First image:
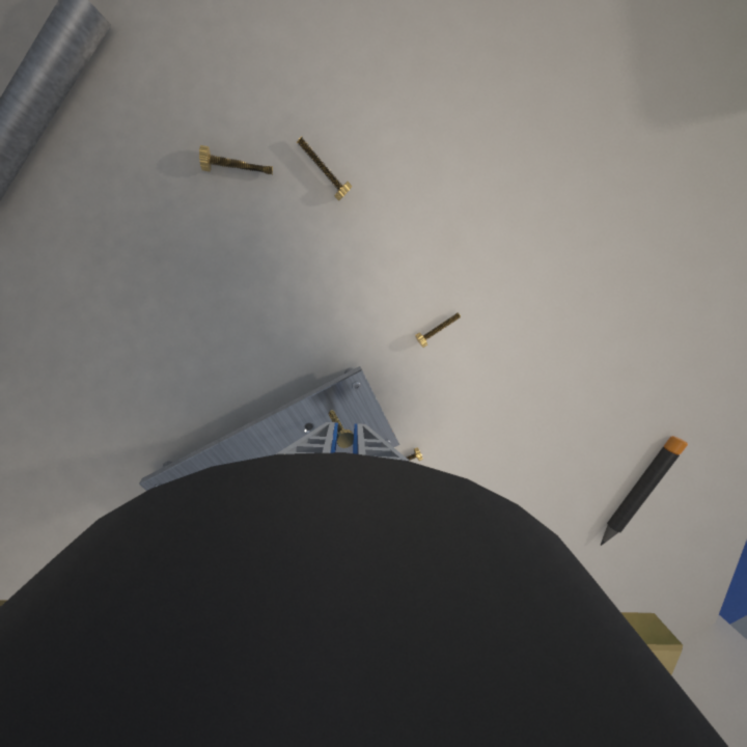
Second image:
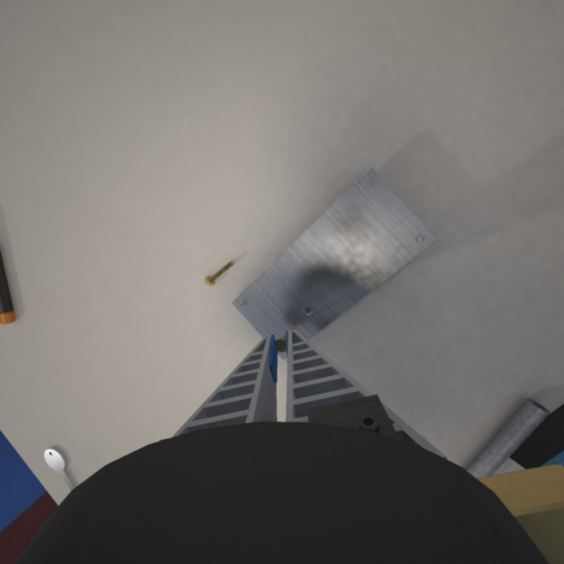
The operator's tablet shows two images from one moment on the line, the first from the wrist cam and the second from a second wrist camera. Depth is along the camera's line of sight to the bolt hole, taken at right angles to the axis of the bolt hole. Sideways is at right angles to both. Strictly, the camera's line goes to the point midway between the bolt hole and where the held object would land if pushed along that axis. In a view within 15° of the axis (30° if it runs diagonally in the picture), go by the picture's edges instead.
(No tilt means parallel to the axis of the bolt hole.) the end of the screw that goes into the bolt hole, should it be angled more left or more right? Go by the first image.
right

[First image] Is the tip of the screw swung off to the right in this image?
No.

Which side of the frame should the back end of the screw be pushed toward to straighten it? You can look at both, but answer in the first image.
Left

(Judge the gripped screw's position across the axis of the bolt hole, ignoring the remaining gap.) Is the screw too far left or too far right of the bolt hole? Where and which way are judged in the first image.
right

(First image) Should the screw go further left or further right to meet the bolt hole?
left

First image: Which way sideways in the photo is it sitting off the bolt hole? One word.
right

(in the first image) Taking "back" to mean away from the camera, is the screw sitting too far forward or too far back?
too far forward
